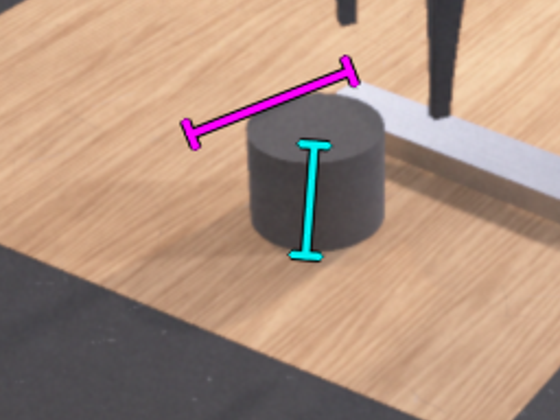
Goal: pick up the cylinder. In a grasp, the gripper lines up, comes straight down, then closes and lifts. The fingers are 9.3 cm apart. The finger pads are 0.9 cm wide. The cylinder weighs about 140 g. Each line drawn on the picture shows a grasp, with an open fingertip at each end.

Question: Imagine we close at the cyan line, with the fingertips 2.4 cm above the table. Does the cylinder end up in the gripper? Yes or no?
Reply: No
